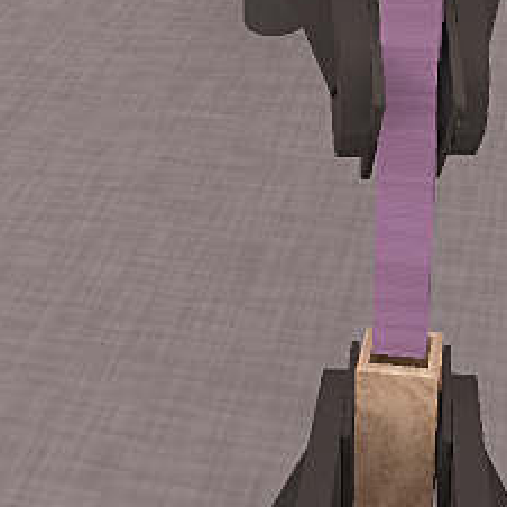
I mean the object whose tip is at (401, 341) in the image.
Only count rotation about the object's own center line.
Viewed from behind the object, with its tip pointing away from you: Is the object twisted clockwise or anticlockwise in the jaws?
Clockwise
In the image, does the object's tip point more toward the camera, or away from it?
Away
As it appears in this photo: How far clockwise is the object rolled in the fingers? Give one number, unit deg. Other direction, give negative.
13
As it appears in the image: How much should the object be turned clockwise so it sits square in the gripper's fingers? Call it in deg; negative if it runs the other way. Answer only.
-13
